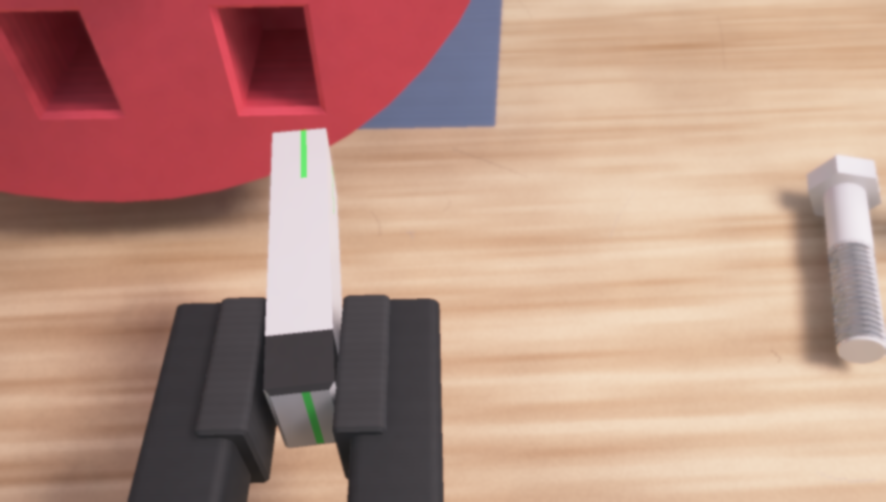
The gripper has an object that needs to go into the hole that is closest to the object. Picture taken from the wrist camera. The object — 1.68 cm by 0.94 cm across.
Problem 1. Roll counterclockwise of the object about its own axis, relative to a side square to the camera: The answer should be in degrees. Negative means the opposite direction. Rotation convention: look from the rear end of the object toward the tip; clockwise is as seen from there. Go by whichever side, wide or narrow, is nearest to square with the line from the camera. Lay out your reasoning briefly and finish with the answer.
Across its tip, its midline runs from (285, 164) to (327, 161)
Square to the camera, that would run from (284, 162) to (327, 163)
So it's rolled about 8° counterclockwise
Answer: 8
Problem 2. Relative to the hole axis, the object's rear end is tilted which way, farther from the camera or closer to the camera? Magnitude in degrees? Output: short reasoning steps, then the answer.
Tip at (306, 163)
50 mm back along its center line: (308, 395)
If it were straight, that would be at (271, 397)
The difference has a component of 5.5 px closer to the camera
At about 3.52 px/mm, that's 5.5 / 3.52 = 1.6 mm
Its rear end leans asin(1.6 / 50) = 2° that way, so its tip points farther from the camera
Answer: closer, 2 degrees
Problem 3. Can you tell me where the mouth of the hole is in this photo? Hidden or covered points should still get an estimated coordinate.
(271, 63)
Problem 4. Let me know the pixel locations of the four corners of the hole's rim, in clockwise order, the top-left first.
(216, 11), (302, 9), (319, 109), (243, 111)
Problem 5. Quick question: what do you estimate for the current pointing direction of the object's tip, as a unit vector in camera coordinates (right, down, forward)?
[-0.12, -0.76, 0.64]
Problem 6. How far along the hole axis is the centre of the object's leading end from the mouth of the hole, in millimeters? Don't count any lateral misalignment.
24.9 mm
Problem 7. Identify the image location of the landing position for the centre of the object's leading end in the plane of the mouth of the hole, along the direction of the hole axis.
(318, 82)
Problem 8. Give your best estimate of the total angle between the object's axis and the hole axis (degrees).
6 degrees
